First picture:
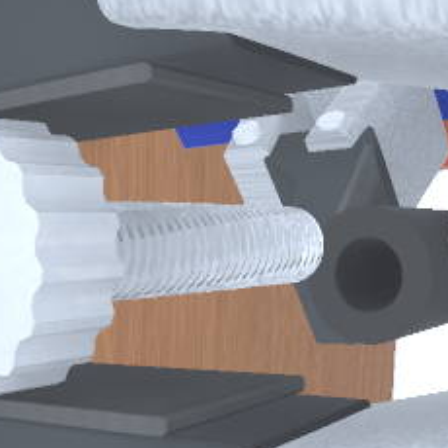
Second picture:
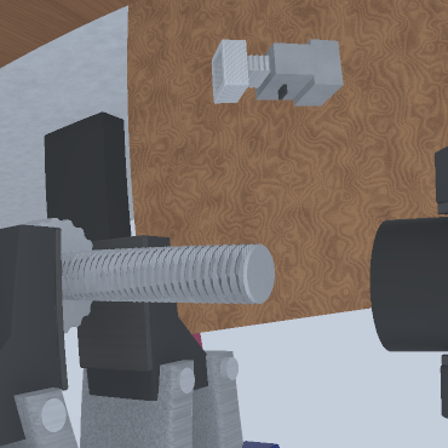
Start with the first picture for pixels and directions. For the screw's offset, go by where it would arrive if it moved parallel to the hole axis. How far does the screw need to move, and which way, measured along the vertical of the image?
4.0 mm toward the bottom

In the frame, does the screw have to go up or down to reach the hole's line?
It has to go down in the frame.

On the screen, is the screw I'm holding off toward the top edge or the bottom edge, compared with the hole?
top

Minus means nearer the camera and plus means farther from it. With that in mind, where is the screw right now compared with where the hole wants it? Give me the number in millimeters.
+1.9 mm

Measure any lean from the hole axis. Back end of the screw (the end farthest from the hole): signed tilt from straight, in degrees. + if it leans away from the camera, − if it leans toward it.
2.2°

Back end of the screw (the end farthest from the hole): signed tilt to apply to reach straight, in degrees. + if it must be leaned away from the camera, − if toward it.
-2.2°

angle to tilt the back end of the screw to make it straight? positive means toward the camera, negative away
+2.2°
